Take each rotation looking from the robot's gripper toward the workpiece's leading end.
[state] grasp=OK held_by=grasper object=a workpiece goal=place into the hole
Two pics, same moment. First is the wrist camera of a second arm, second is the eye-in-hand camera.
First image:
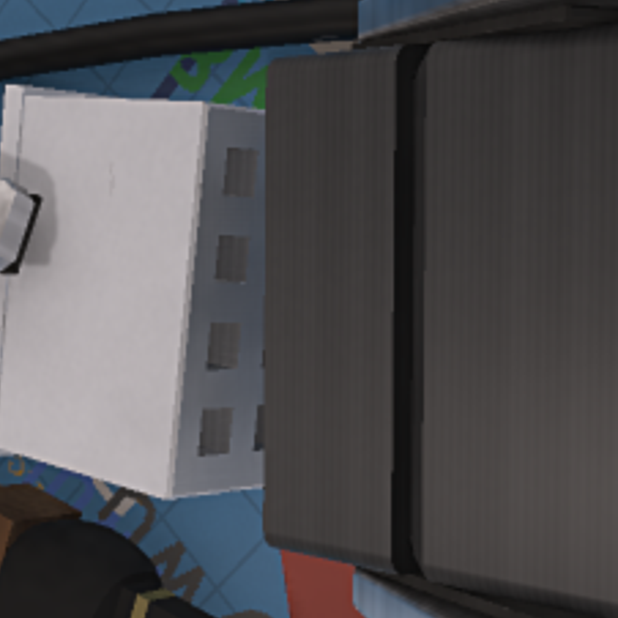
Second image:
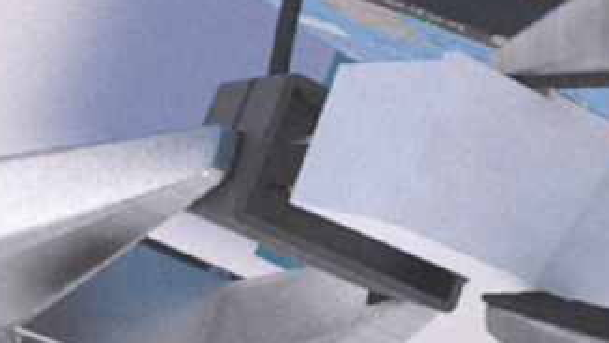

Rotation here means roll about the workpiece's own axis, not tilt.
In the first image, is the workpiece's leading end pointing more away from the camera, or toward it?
toward

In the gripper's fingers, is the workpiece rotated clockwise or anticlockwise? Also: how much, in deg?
clockwise, 21 degrees
